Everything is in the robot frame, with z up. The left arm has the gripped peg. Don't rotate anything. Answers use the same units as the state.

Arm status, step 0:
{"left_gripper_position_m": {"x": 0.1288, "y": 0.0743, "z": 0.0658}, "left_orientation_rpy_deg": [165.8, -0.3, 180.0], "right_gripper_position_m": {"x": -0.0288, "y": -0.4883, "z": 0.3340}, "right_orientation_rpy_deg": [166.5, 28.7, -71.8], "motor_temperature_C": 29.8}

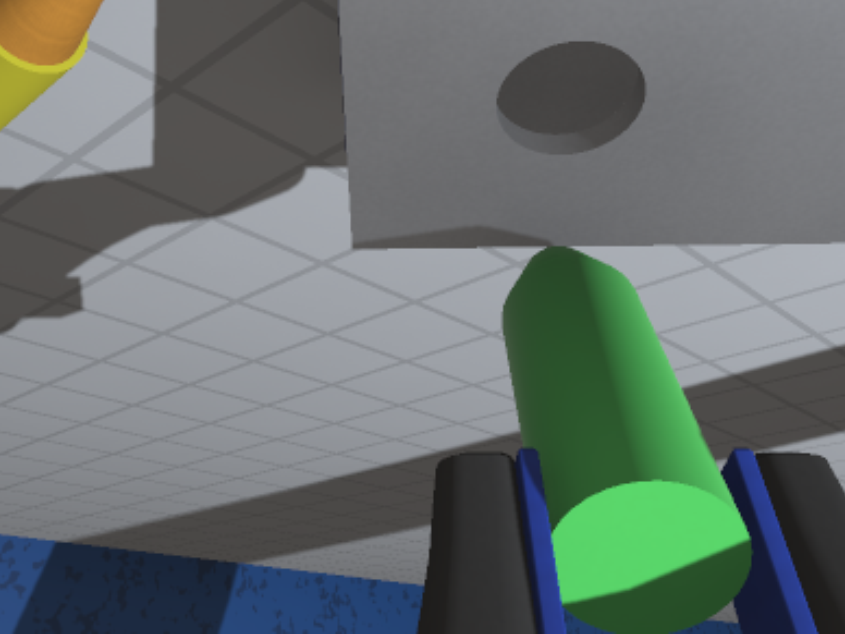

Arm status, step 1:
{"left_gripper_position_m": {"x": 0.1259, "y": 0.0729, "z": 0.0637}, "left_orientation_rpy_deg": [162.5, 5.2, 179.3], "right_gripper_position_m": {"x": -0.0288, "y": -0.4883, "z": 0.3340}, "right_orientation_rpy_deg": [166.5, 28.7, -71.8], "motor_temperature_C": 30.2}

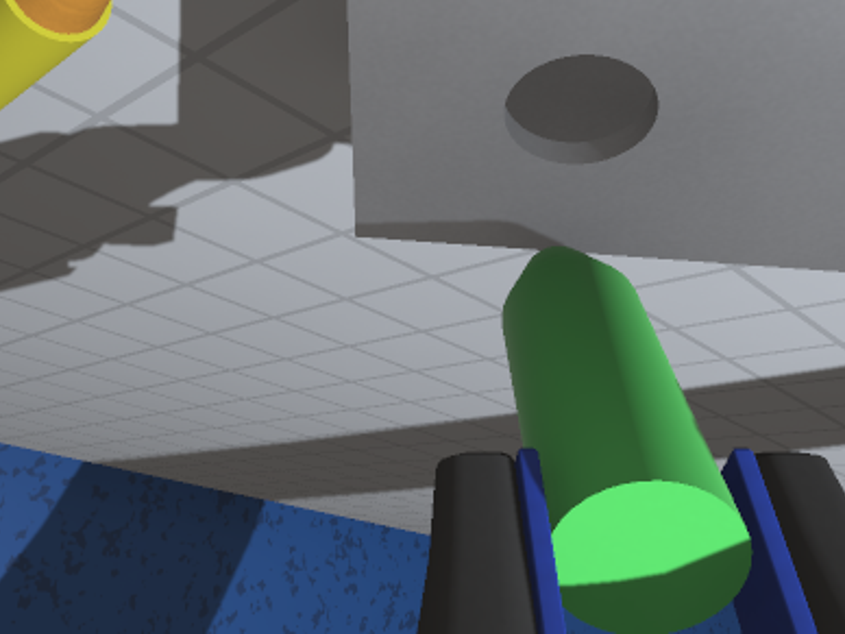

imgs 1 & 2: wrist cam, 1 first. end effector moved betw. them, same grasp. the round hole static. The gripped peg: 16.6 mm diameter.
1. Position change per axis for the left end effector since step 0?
{"x": -0.0029, "y": -0.0014, "z": -0.0021}
